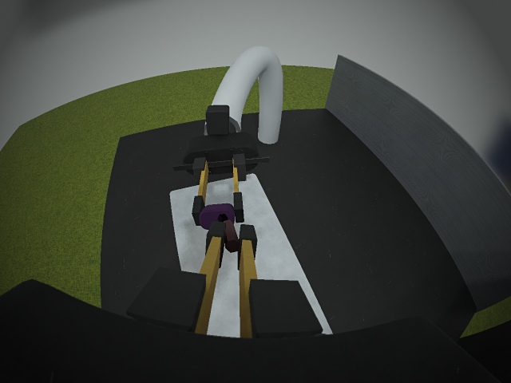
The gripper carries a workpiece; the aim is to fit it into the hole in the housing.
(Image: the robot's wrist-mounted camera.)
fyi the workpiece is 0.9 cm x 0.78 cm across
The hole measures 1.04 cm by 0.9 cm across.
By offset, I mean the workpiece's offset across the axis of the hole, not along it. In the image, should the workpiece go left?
Yes
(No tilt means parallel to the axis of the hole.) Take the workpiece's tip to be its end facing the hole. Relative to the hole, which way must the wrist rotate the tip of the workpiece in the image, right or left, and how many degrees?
Right, 7 degrees
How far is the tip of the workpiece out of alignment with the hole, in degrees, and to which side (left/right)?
7 degrees, left
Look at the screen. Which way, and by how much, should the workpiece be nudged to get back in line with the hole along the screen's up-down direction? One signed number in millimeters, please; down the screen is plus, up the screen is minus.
+3 mm
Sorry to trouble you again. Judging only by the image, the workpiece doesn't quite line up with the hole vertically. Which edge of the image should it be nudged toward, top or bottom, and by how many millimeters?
Bottom, 3 mm
